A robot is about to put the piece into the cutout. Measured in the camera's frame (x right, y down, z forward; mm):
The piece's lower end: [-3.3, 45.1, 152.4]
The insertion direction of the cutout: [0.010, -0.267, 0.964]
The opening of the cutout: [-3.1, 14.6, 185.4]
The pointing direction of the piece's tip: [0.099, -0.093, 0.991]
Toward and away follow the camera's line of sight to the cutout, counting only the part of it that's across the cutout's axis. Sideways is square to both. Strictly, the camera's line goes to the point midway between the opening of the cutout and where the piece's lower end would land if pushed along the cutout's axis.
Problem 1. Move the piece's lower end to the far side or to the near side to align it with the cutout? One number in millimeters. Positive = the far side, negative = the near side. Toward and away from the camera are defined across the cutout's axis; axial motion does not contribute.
-20.5
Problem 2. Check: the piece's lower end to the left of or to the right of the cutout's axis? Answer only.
right
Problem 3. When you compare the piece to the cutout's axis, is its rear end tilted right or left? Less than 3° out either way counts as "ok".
left
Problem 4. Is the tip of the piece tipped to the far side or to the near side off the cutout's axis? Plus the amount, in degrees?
far side, 10°
